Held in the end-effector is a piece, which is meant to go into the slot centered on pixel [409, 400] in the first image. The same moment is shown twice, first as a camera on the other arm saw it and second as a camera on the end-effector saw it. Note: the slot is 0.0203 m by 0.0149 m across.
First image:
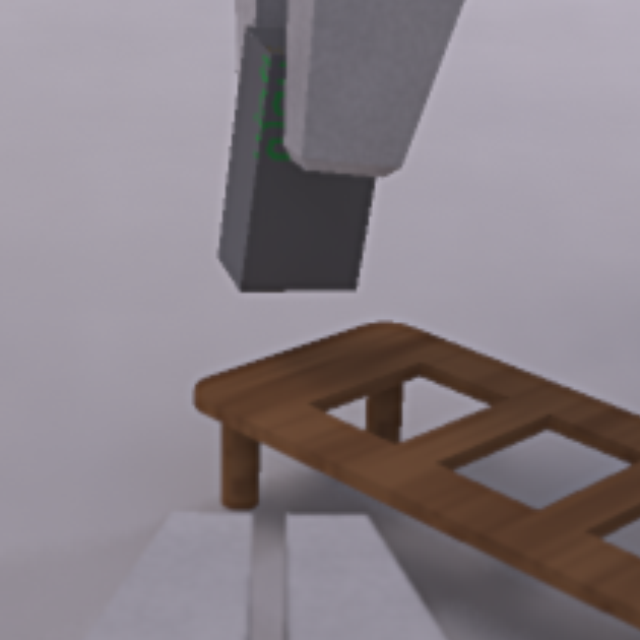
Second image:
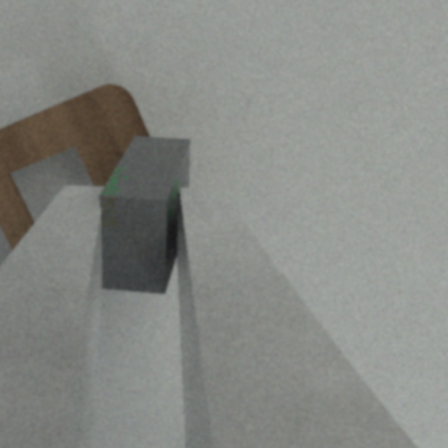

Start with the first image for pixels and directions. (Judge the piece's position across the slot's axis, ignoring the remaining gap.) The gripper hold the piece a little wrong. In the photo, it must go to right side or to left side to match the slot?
Right side

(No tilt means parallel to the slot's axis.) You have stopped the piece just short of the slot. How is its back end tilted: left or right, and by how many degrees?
Right, 7°

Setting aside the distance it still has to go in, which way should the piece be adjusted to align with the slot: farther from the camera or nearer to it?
Nearer

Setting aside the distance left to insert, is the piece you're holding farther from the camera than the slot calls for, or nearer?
Farther

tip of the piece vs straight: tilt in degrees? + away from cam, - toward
+4°

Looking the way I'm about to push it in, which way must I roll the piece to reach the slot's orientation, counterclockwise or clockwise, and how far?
Counterclockwise, 24°.
